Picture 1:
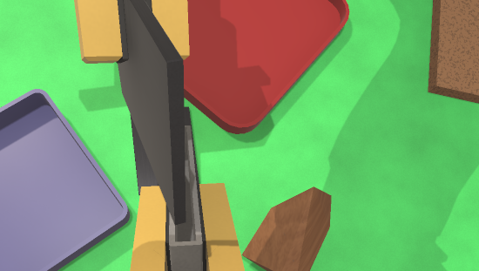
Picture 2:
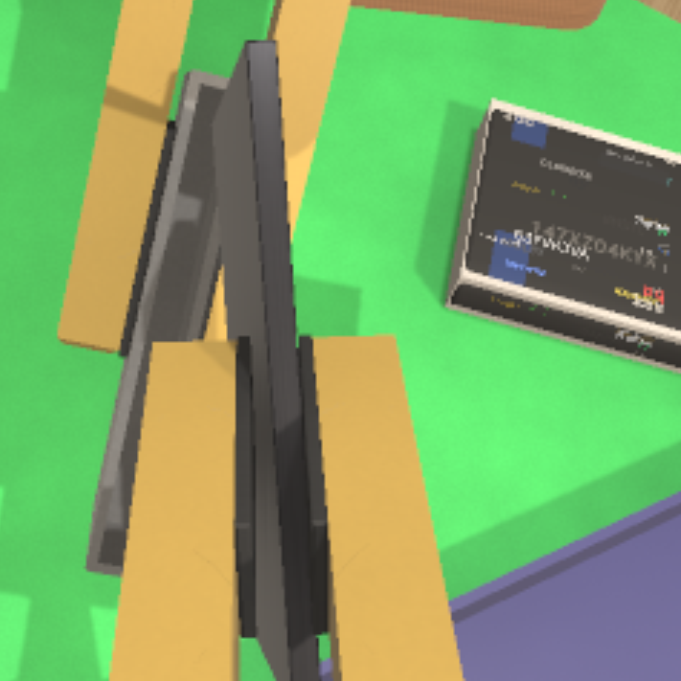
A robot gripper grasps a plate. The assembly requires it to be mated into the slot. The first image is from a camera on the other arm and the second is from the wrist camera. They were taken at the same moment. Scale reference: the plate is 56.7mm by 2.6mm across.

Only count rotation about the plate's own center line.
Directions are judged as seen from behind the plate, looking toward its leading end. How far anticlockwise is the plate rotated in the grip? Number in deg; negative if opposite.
+2
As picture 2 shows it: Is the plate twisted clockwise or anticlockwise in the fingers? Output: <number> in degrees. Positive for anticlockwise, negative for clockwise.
+2
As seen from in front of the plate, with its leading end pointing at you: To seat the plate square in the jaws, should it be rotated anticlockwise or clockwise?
anticlockwise
